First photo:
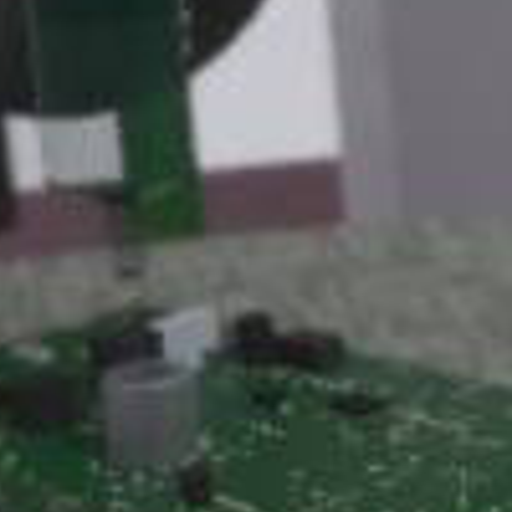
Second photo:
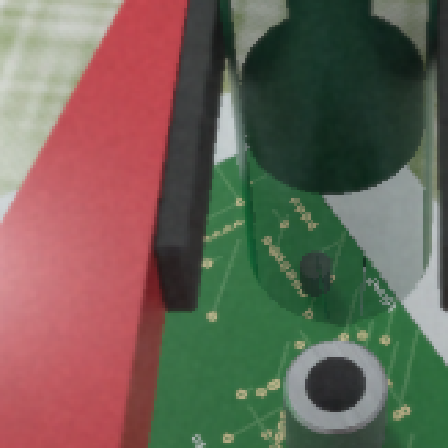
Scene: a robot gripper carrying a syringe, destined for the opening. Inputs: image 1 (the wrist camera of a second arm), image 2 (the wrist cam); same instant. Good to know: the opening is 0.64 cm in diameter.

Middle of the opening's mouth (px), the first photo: (145, 372)
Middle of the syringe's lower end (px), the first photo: (129, 276)
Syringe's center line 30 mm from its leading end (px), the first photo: (106, 14)
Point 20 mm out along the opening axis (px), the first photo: (126, 205)
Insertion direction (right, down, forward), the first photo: [0.14, 0.93, 0.34]
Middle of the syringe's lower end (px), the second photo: (343, 310)
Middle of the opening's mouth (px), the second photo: (335, 384)
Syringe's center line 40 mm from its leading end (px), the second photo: (331, 43)
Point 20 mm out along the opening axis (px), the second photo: (336, 275)
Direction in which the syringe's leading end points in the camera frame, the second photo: [-0.02, 0.73, 0.68]
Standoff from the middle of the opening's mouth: 12 mm
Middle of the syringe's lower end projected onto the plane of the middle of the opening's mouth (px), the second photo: (342, 373)
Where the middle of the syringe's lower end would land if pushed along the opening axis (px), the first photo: (140, 376)
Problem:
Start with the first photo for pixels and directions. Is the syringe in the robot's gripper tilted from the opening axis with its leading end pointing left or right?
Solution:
Left
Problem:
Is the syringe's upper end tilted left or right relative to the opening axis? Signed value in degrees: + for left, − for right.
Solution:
-2
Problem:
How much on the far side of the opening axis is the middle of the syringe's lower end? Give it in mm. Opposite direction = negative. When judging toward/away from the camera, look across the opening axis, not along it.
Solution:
-1
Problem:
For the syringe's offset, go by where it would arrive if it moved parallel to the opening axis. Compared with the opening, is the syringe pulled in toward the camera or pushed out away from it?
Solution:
Pulled in
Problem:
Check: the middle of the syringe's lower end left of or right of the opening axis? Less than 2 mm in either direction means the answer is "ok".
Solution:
ok
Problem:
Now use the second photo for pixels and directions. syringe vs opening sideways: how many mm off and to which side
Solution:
1 mm, right
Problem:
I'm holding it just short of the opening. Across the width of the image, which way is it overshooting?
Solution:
To the right.
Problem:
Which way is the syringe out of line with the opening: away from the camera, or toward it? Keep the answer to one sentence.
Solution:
It is out of line away from the camera.
